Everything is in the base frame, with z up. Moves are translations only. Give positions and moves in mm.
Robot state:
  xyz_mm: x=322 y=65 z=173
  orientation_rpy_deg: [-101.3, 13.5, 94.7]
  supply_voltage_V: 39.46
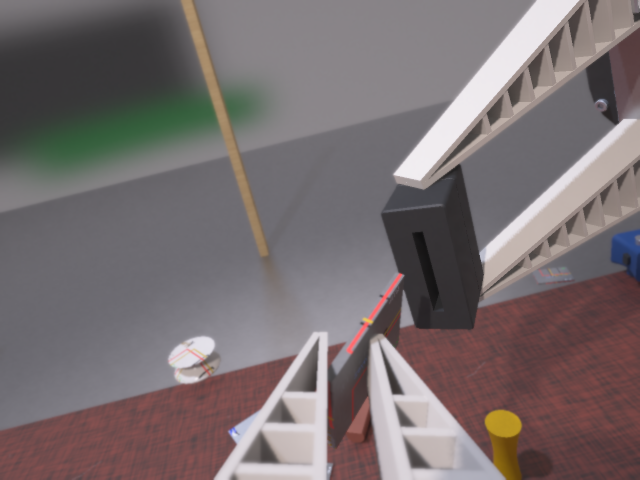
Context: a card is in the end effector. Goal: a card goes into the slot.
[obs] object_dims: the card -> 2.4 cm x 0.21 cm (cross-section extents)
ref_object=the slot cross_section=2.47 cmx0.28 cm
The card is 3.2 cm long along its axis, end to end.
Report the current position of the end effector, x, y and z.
x=322 y=65 z=173
